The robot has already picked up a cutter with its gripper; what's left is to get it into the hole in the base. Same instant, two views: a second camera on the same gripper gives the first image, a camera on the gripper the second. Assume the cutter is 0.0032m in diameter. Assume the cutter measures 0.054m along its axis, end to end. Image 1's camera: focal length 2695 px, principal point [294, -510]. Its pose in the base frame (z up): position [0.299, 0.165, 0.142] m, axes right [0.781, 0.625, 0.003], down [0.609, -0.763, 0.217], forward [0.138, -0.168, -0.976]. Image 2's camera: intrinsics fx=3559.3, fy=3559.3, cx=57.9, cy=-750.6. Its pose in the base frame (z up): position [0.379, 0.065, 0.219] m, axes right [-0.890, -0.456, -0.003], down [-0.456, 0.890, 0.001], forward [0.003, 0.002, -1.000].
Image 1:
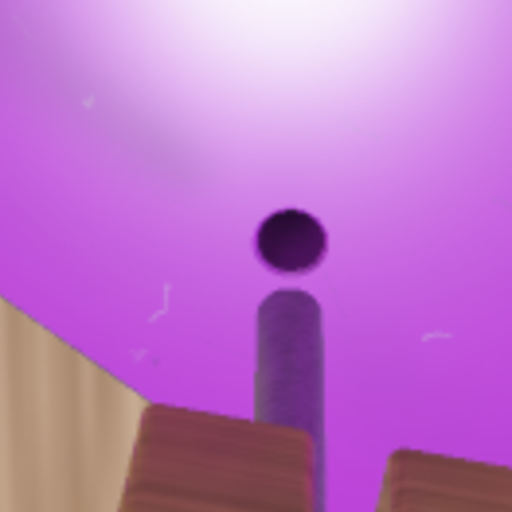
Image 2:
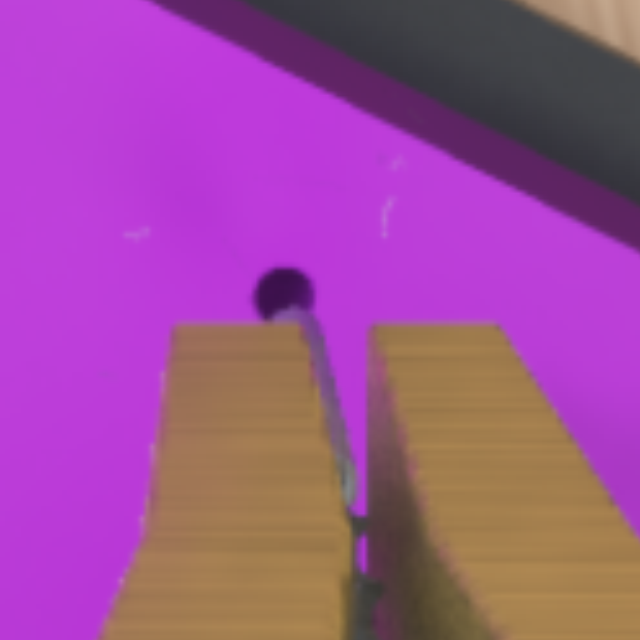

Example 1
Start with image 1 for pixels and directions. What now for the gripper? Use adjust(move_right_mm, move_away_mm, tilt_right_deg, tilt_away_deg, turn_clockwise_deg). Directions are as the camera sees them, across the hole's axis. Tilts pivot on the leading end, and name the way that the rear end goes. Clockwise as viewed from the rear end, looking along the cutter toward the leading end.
adjust(0.1, -0.1, 0, 0, 0)
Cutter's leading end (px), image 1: [289, 314]
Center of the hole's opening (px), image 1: [290, 242]
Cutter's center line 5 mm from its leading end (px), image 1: [289, 370]
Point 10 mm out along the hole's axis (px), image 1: [291, 346]
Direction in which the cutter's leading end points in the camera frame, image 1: [0.00, -0.22, 0.98]
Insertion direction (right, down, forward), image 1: [0.00, -0.22, 0.98]
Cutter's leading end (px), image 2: [293, 335]
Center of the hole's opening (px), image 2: [285, 299]
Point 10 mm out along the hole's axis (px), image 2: [296, 353]
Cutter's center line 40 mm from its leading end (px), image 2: [354, 615]
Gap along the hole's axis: 7.0 mm
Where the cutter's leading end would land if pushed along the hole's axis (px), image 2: [286, 297]
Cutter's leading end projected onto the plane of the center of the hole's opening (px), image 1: [289, 244]
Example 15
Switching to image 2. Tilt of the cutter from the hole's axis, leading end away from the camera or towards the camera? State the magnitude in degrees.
0°
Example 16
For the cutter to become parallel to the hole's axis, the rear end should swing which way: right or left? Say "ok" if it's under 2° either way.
ok
